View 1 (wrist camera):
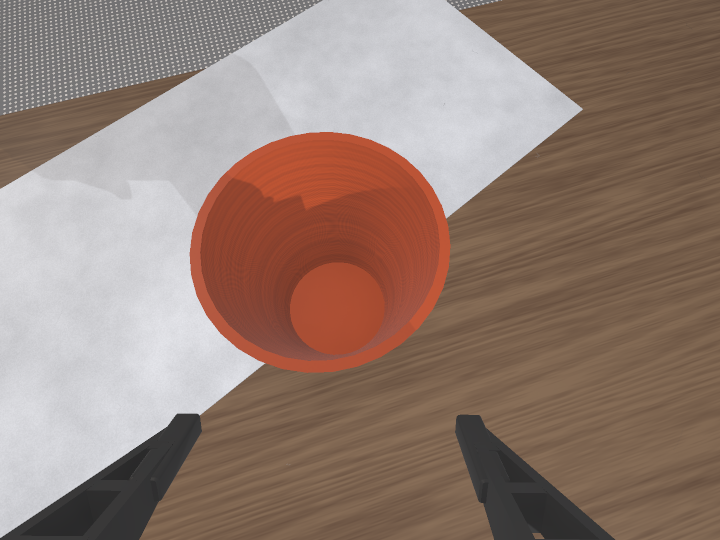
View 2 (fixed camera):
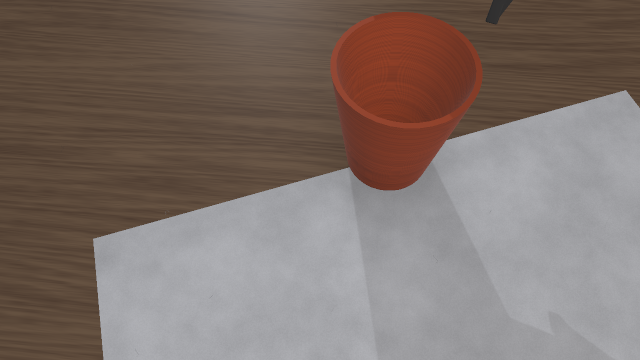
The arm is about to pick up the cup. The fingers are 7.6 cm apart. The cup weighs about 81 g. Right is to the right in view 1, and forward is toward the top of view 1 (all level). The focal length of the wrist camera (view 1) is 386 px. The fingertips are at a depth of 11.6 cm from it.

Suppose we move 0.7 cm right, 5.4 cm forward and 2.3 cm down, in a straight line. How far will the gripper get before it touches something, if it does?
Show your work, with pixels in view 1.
Path of the gripper's tip: (328, 423) to (353, 275)
Height above the table: 9.4 cm to 7.2 cm
After 3.1 cm, a finger hits the cup at (233, 327).
Answer: About 3.1 cm

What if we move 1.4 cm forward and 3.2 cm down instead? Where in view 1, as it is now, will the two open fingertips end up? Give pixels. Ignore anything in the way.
(238, 378) and (433, 379)
